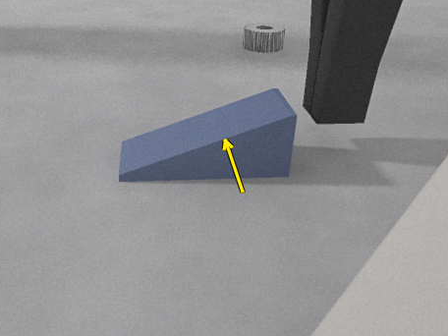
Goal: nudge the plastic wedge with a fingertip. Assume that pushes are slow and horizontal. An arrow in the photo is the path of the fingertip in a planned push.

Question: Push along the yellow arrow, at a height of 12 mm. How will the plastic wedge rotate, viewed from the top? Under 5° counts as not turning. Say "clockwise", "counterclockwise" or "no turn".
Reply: no turn
